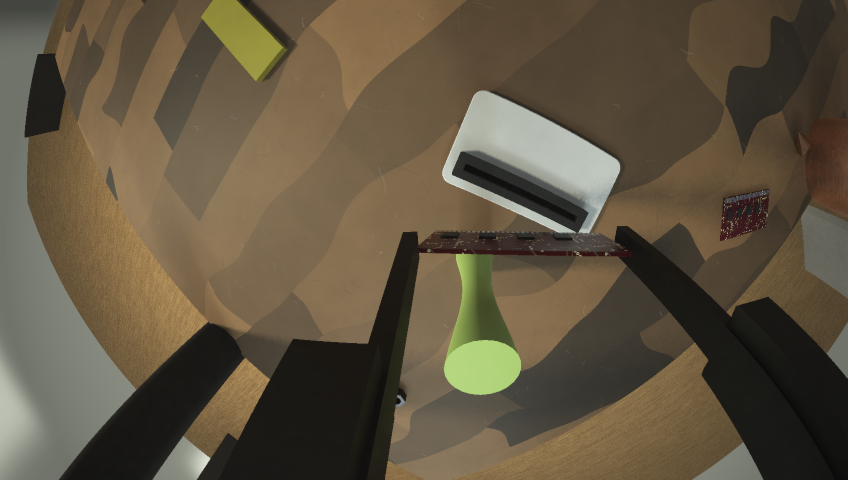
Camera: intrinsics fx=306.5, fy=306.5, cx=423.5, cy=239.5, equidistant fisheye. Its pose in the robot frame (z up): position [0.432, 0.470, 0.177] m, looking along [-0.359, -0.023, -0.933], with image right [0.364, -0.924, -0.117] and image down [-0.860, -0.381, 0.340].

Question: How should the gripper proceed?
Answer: Tilt the held board's back end 7° right and 8° down in the image, pivoting on its leading end. Turn it 25° clockwise, as seen from its back end. Shift the held board 10.6 mm right and 7.9 mm up in the image. Then push it straight in.
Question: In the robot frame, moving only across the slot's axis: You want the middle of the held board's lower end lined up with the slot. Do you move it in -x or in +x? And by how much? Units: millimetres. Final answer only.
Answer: +x, 11.2 mm
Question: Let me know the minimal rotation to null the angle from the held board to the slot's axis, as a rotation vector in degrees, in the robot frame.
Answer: [9, -5, 0]
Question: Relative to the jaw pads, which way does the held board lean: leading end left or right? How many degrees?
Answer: Right, 9°
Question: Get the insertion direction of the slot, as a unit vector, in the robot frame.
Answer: [0.00, 0.00, -1.00]
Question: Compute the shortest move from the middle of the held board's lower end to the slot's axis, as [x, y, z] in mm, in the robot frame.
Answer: [11.2, -7.0, 0.0]
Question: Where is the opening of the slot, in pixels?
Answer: (524, 193)
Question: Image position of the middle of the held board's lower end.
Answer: (519, 233)
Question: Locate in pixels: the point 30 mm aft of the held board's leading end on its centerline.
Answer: (526, 249)
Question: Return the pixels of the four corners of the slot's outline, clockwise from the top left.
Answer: (466, 163), (578, 216), (575, 222), (463, 169)
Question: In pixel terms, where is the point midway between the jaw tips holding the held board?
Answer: (523, 240)
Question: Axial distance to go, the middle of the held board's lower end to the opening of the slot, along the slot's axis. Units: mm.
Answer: 46.8 mm
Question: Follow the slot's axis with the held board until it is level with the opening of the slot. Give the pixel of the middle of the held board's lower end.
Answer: (504, 206)
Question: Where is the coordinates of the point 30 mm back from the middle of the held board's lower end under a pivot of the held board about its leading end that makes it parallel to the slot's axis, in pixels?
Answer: (535, 263)
